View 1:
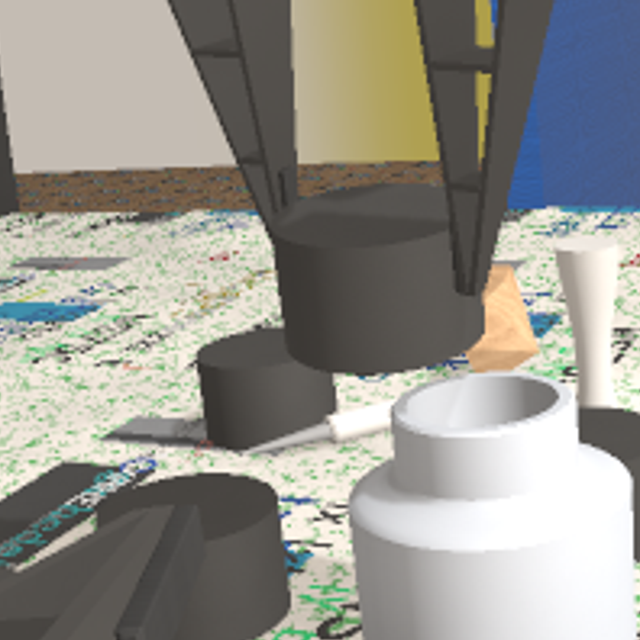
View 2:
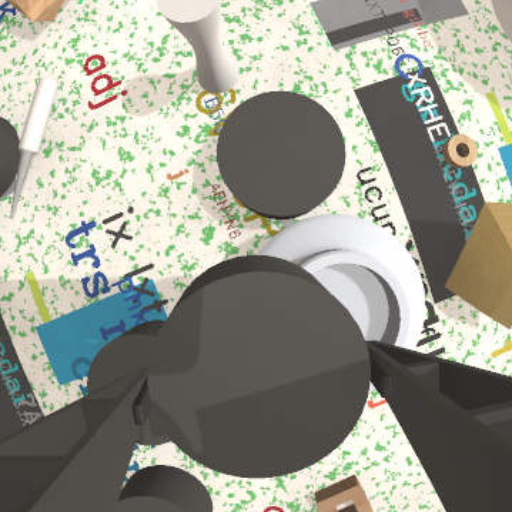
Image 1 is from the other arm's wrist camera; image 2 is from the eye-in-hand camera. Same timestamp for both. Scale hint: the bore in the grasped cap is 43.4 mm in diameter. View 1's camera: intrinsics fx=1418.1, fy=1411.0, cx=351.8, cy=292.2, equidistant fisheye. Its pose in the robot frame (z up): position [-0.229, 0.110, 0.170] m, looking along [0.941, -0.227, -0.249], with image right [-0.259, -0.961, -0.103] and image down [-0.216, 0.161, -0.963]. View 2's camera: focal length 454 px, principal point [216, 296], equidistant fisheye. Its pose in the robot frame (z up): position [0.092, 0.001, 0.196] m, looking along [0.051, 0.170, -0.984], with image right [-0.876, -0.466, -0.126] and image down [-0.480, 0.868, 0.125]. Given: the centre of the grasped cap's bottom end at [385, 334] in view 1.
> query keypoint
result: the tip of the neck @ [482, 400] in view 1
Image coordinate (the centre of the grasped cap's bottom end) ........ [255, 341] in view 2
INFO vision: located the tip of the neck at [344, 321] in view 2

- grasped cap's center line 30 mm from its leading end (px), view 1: [372, 215]
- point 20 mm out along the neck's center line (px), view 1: [475, 317]
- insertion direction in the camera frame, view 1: [0.10, 0.96, 0.25]
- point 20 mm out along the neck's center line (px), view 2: [356, 335]
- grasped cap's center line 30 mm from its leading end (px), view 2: [260, 383]
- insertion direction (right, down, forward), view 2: [0.13, -0.13, 0.98]
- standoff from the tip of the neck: 13 mm
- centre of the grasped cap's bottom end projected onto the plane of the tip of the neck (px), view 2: [257, 332]
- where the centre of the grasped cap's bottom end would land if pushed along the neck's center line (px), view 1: [390, 386]
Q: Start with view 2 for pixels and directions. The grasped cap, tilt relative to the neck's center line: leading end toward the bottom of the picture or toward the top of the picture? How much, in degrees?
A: up, 4 degrees
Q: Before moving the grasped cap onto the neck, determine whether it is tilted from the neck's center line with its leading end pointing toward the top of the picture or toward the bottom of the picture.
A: up
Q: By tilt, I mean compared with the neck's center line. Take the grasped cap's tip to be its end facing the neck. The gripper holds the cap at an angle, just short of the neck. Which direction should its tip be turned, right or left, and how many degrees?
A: Right, 4 degrees
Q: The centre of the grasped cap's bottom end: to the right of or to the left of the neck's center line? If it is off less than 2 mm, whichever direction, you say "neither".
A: left
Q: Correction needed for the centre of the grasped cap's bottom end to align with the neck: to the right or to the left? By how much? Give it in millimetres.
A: right, 26 mm
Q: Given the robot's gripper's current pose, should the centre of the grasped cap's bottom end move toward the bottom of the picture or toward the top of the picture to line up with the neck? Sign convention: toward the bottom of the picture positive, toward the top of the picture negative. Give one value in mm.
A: -4
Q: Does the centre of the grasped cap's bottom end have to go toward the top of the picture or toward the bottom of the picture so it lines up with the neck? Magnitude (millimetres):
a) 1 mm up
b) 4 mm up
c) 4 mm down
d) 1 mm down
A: b
